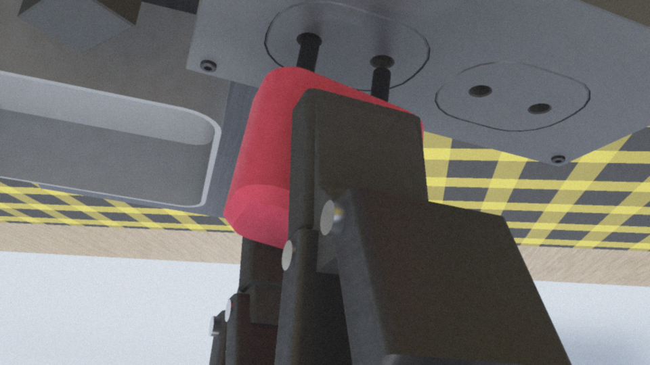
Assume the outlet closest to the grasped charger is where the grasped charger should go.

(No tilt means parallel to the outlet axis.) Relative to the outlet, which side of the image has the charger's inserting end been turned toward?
Right

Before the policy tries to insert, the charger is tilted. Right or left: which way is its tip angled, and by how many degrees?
Right, 3 degrees

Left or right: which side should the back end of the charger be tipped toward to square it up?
Right

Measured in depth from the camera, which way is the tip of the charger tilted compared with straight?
Away from the camera

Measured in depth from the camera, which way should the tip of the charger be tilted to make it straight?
Toward the camera

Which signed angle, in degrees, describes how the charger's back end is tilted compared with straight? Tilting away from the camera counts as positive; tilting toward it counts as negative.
-10°

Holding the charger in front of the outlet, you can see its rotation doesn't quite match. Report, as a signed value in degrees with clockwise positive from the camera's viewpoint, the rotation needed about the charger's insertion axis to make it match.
-2 degrees

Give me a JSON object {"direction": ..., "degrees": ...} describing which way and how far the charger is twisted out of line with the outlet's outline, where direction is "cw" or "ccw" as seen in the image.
{"direction": "cw", "degrees": 2}
